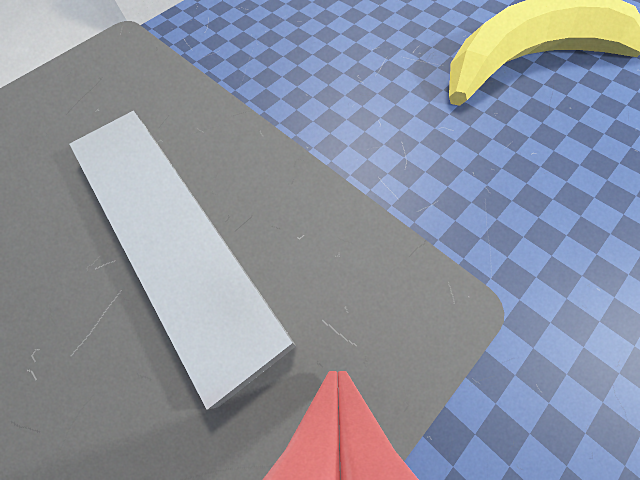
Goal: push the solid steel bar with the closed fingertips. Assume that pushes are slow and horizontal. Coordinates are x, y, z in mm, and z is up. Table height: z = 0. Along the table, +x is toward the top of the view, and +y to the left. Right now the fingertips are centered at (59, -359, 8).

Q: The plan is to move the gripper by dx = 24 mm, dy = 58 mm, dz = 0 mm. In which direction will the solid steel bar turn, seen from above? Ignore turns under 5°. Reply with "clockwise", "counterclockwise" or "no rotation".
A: clockwise

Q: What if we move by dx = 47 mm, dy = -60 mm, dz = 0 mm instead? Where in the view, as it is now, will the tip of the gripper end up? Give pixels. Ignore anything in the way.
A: (466, 266)

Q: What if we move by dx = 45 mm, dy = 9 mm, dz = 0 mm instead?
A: (315, 271)
